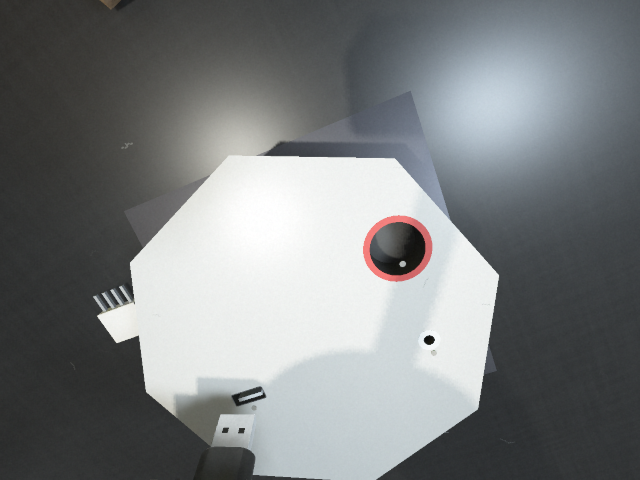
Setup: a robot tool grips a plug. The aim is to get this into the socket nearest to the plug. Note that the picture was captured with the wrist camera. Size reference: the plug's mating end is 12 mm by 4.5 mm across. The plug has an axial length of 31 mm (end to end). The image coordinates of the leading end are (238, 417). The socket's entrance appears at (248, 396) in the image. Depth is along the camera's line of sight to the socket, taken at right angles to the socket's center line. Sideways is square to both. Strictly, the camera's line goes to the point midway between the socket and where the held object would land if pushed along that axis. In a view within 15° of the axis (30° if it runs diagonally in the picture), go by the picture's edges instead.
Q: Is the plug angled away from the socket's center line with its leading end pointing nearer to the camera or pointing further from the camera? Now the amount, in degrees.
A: 12° nearer

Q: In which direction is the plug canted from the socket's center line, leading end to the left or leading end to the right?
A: Left

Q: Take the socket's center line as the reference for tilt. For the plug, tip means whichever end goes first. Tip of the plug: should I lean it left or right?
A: Right.

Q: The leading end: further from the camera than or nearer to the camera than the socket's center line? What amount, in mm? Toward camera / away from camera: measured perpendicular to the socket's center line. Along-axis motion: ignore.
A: 0.5 mm further

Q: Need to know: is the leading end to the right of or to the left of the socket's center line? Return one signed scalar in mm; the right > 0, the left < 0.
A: -0.6

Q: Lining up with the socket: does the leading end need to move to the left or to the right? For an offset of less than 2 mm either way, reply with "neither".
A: neither

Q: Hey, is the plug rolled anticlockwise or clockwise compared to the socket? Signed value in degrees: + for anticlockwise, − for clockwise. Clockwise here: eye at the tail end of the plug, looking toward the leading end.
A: -22

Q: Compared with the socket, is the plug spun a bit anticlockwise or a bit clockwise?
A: clockwise
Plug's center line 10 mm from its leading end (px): (230, 448)
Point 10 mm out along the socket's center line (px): (240, 417)
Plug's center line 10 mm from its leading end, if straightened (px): (229, 442)
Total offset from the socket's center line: 0.8 mm
